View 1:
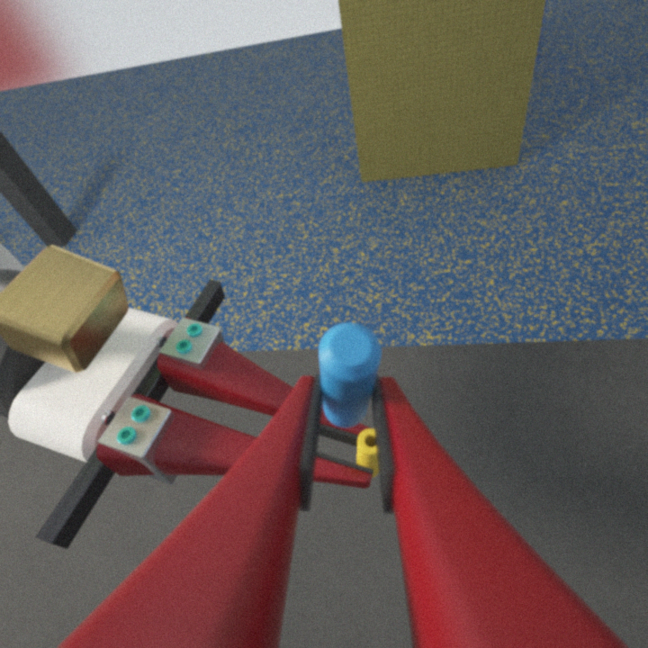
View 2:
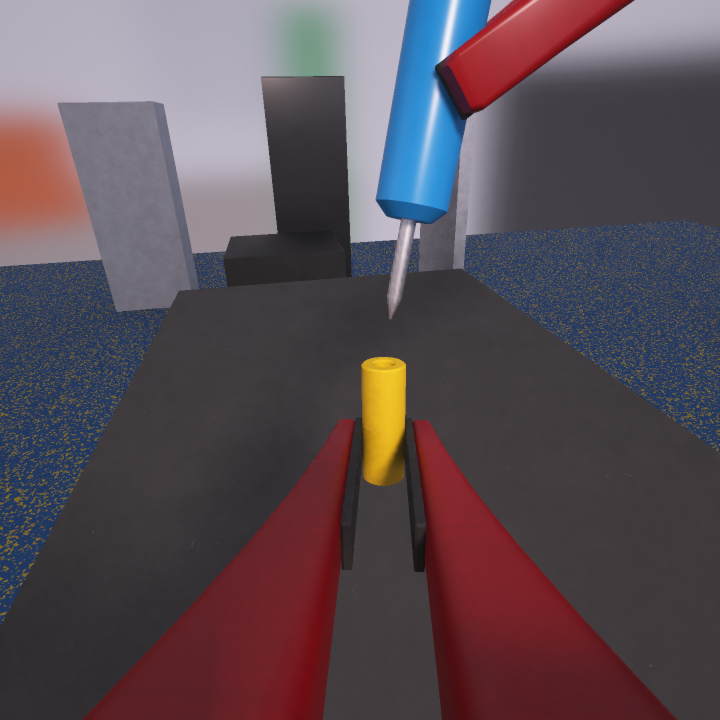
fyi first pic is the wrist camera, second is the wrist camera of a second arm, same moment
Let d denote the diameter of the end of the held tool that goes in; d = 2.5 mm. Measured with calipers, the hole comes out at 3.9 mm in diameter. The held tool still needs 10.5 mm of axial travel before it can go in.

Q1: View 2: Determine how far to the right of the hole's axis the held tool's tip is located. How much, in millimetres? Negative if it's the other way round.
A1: +1
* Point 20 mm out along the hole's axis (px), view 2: x=383, y=254
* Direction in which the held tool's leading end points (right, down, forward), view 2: [-0.17, 0.96, 0.24]
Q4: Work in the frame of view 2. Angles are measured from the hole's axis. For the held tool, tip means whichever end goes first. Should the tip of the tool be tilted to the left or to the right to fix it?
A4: The tip should be tilted to the right.
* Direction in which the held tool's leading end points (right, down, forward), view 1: [0.01, 0.45, 0.89]
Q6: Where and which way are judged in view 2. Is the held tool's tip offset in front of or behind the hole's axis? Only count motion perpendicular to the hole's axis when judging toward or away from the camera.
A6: In front
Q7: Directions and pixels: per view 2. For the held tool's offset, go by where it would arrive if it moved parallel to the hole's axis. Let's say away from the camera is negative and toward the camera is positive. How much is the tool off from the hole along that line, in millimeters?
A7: +9 mm
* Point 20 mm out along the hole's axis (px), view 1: x=374, y=412
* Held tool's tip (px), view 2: x=390, y=319
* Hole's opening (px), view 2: x=383, y=363
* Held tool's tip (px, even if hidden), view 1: x=344, y=422
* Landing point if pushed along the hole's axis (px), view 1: x=344, y=436
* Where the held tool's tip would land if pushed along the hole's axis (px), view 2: x=389, y=379
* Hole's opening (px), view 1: x=371, y=440
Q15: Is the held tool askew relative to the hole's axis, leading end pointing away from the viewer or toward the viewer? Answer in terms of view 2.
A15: Toward
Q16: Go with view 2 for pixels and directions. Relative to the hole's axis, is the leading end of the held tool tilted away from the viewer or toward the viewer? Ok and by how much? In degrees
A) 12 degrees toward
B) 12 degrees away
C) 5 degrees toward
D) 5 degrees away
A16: C
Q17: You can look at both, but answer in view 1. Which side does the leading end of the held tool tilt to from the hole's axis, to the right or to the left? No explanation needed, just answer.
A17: Left
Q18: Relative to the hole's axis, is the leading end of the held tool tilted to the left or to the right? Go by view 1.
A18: Left
